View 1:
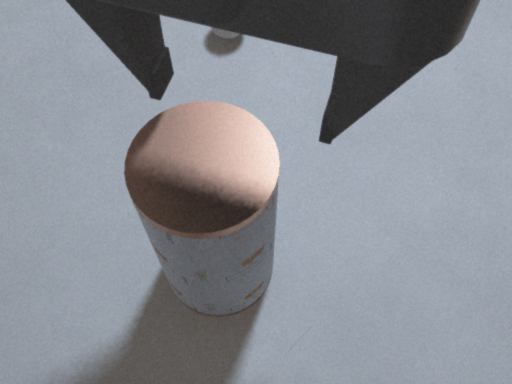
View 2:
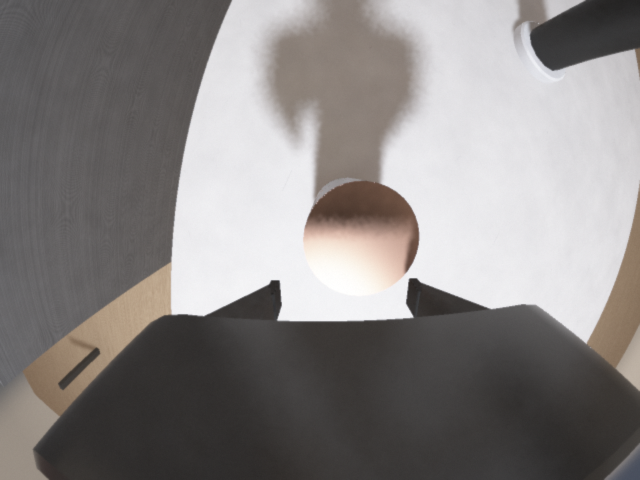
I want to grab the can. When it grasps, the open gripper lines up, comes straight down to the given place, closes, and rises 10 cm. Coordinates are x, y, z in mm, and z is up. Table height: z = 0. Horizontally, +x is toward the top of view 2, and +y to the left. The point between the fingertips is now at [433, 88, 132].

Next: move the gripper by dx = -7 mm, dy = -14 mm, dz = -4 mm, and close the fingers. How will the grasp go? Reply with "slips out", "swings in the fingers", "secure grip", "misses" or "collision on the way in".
misses

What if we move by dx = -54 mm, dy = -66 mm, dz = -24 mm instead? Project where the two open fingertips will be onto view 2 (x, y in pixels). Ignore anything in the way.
[381, 343] and [465, 334]

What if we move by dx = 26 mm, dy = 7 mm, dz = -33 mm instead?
[276, 233] and [385, 232]

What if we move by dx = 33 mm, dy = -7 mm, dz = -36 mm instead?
[299, 221] and [406, 220]

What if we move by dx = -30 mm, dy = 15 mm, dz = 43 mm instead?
[242, 384] and [391, 386]
